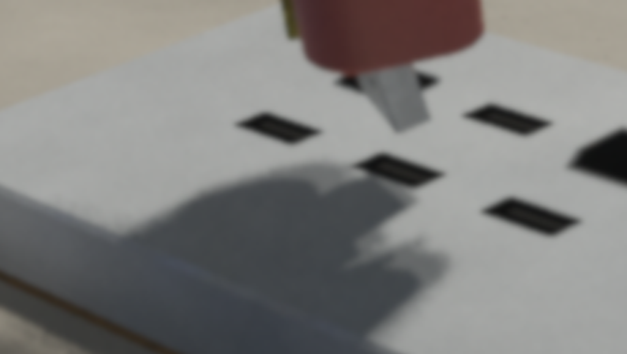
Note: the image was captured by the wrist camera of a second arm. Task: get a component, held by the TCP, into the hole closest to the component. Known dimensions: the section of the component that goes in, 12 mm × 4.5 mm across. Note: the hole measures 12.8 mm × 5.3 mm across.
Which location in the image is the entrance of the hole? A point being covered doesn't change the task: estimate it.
[398, 170]
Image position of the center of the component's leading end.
[397, 107]
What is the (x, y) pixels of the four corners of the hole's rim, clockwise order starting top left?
[347, 166], [382, 150], [449, 173], [415, 190]
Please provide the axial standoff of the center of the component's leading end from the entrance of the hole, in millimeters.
8.3
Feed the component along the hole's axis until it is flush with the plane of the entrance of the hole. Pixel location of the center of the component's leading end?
[412, 172]
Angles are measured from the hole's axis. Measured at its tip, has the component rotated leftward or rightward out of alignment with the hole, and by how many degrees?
Rightward, 6.6°
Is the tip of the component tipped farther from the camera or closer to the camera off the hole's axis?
Farther
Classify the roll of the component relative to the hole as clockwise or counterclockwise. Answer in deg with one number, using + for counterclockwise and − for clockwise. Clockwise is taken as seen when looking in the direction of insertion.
-21.0
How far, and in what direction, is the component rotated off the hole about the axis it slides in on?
21.0 degrees clockwise
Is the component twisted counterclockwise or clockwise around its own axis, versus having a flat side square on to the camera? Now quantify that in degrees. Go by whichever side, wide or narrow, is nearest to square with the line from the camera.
10.2 degrees counterclockwise
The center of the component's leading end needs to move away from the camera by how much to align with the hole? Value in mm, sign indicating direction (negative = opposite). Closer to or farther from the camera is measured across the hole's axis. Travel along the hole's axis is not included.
1.3
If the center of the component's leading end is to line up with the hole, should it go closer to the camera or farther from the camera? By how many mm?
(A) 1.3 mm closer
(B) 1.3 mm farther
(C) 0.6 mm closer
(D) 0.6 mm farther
B
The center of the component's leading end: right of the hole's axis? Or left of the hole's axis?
Right
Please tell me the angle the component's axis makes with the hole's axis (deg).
9.8
